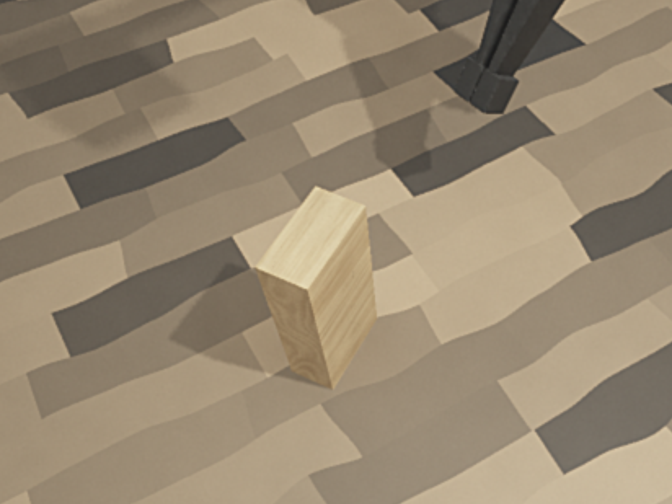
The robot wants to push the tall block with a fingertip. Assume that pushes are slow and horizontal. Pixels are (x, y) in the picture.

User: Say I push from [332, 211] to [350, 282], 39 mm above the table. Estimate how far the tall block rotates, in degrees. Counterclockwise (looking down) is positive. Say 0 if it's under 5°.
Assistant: -26
